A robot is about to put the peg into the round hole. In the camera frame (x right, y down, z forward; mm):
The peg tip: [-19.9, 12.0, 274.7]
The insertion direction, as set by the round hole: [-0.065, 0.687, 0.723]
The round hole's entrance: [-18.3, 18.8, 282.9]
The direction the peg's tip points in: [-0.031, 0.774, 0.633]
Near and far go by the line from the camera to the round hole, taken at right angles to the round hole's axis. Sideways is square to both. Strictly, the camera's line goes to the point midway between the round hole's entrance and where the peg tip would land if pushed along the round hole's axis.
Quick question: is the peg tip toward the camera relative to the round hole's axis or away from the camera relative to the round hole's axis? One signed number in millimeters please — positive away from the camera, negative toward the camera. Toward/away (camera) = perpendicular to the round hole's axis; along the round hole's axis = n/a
-0.7

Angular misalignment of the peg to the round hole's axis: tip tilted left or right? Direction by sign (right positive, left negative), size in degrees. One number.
1.7

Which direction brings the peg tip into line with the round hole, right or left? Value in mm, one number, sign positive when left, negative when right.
-2.3

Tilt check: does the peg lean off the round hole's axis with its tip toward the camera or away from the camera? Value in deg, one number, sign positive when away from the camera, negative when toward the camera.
-7.3
